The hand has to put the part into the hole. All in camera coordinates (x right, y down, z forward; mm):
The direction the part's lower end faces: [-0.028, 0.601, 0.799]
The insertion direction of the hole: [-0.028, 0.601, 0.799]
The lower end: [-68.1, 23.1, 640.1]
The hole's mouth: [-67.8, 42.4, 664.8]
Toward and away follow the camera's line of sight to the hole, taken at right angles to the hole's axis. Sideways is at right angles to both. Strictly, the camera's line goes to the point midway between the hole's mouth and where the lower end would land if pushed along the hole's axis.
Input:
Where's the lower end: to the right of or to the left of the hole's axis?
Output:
Left

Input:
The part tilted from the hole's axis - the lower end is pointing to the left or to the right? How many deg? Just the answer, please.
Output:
0°

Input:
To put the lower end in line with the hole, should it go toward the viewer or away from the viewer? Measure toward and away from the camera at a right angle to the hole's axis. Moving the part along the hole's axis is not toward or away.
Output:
Toward
